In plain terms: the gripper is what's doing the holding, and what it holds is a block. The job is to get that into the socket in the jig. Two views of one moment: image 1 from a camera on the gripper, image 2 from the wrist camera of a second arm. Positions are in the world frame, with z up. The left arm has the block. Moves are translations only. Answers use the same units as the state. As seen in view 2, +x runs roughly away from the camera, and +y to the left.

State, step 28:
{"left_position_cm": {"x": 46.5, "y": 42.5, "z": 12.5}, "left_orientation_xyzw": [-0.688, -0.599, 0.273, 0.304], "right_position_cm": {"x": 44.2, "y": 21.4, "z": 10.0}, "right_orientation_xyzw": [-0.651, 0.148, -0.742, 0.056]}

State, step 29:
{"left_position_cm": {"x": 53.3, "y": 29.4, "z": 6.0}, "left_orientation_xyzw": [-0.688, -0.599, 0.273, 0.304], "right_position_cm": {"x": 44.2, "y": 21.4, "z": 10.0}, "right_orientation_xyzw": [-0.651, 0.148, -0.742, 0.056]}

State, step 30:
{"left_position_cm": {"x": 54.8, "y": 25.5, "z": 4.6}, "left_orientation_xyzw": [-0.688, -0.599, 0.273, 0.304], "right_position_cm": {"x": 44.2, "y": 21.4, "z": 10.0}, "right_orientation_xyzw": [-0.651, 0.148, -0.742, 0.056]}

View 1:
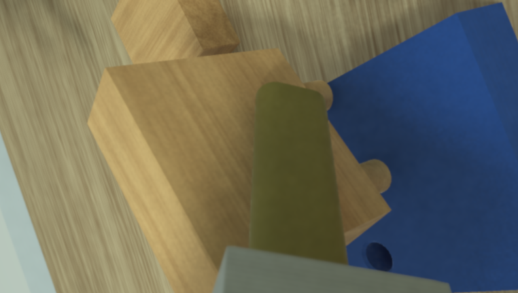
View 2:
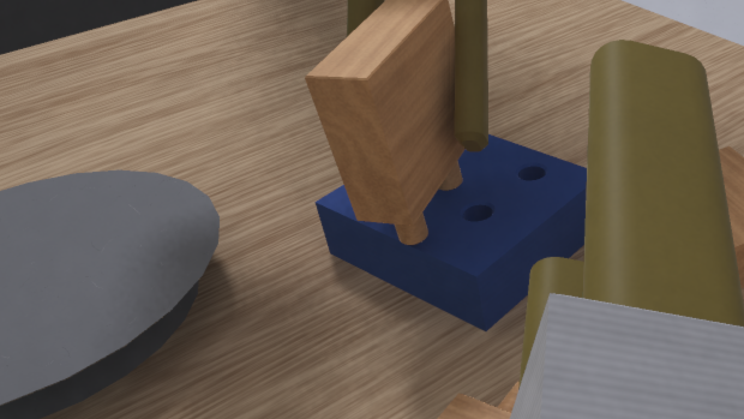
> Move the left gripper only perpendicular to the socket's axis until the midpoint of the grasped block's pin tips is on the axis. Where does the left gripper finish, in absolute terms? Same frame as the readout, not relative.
{"x": 55.7, "y": 23.3, "z": 4.6}
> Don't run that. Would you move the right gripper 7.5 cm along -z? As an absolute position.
{"x": 44.2, "y": 21.4, "z": 2.5}
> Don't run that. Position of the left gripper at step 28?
{"x": 46.5, "y": 42.5, "z": 12.5}
